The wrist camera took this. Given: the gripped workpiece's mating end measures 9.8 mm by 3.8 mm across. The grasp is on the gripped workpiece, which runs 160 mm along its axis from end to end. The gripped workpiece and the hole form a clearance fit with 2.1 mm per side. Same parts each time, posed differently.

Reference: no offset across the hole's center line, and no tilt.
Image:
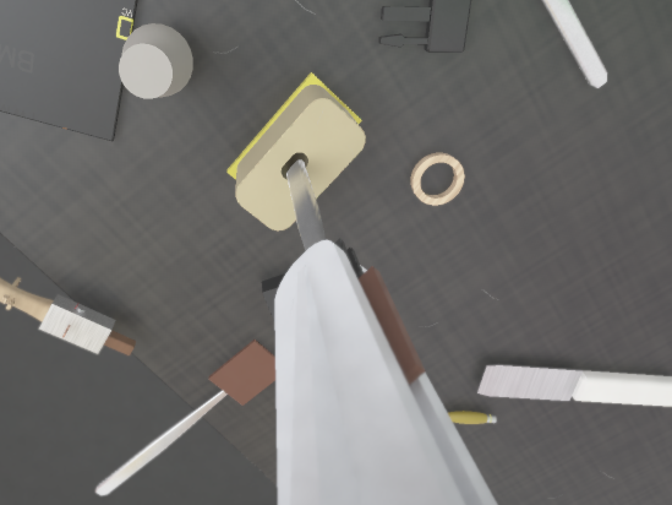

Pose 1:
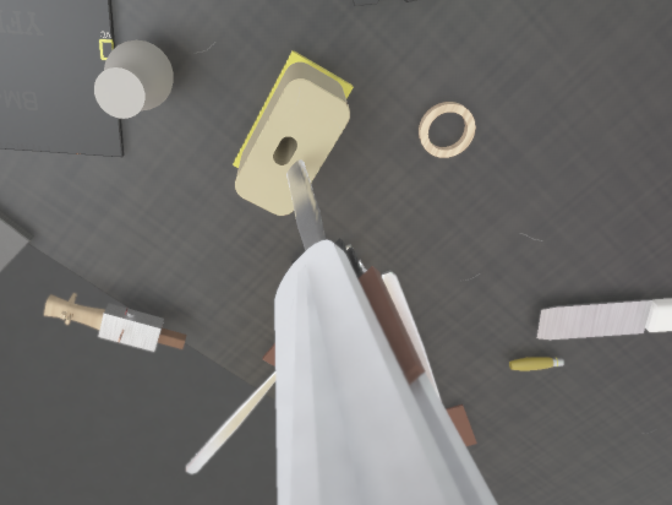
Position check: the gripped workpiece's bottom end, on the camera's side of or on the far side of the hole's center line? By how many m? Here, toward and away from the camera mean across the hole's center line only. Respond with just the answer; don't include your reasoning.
0.0052 m to the far side
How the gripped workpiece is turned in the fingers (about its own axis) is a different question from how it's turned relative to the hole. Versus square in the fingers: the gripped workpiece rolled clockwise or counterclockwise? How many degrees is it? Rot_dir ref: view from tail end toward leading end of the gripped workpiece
0.0°
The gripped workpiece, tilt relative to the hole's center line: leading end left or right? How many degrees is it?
4.3° left
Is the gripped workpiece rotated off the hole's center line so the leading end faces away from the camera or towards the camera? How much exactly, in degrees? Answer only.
3.8° away

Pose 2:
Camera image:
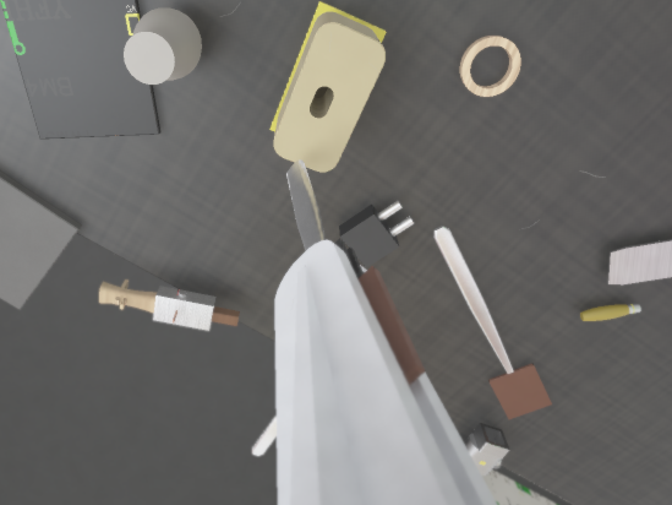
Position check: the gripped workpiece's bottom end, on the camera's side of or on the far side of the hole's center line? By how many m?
0.0262 m to the far side
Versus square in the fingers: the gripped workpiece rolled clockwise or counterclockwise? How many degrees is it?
0.0°
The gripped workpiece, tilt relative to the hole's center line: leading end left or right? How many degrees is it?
5.9° left
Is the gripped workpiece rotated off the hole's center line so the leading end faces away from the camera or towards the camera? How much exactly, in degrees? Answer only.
3.9° away

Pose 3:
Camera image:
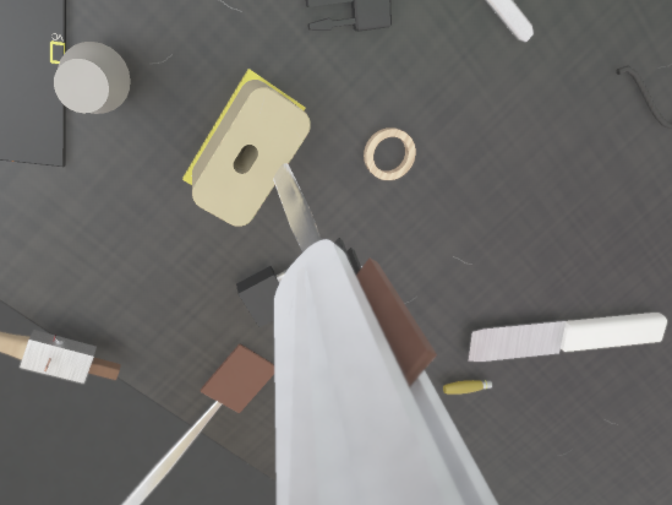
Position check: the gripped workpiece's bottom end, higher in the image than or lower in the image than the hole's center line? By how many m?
0.0040 m lower
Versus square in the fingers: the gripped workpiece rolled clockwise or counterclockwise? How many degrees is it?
8.5° counterclockwise
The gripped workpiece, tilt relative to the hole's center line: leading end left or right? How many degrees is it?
1.8° right
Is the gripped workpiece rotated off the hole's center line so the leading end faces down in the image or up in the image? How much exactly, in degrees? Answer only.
2.0° up

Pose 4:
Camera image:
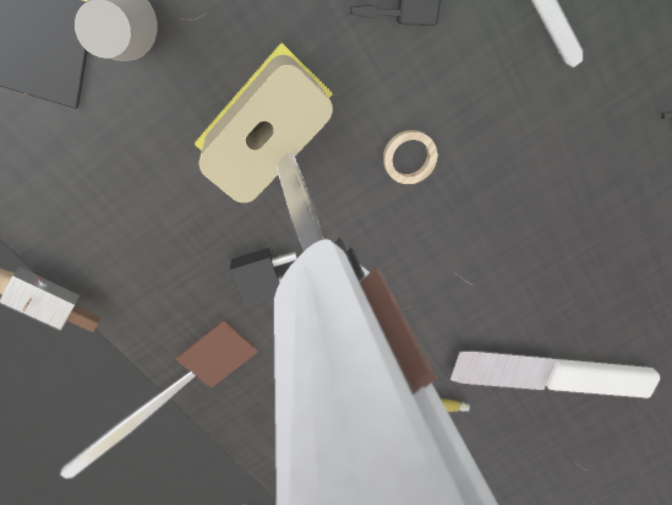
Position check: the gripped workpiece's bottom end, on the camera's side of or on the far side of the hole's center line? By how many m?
0.0117 m to the far side
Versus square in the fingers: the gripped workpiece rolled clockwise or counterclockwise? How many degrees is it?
0.0°
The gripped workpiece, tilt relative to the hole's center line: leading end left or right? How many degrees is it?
2.2° left
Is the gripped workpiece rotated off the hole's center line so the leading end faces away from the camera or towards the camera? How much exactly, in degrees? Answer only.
2.1° towards
